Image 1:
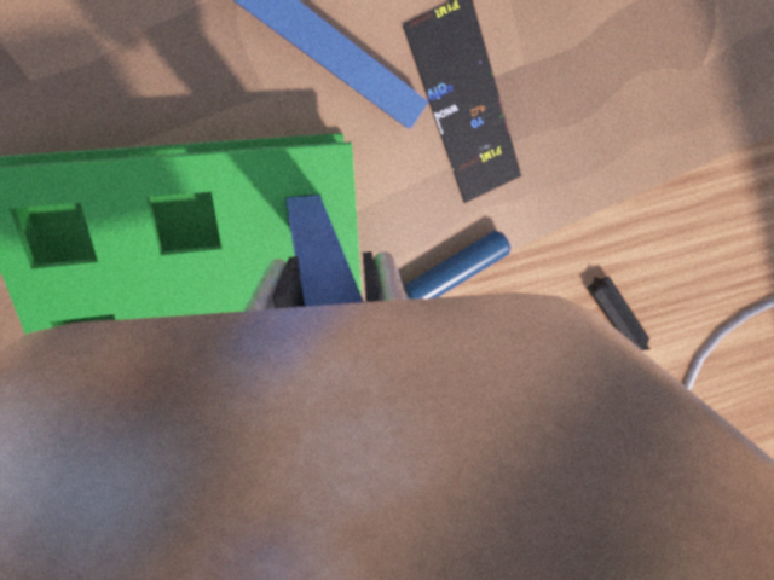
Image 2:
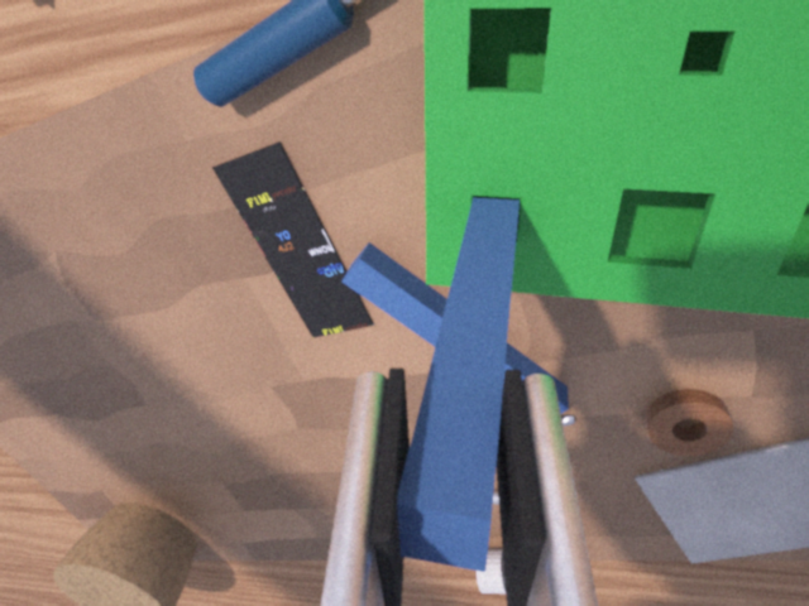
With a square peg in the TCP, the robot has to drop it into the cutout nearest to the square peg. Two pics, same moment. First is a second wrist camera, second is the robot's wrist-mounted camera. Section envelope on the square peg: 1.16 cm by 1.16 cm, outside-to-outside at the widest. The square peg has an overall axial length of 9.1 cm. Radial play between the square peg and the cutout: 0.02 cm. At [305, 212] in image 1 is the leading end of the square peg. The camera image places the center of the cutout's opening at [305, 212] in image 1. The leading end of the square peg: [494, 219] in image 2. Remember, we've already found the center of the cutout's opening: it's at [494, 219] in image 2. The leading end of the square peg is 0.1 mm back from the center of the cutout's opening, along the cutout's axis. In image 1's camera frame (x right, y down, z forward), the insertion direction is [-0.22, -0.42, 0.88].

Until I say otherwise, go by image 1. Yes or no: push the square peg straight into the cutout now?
Yes. It's lined up and straight, so push it straight in.
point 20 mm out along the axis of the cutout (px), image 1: [309, 230]
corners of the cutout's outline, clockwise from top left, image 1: [285, 197], [320, 194], [323, 227], [289, 230]
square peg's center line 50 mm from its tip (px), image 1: [319, 265]
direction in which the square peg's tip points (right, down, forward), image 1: [-0.22, -0.42, 0.88]
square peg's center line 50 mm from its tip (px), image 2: [474, 339]
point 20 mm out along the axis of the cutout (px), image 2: [488, 257]
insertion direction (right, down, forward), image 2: [0.20, -0.57, 0.79]
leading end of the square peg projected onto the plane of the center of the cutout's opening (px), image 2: [494, 219]
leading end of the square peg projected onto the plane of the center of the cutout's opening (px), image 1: [305, 212]
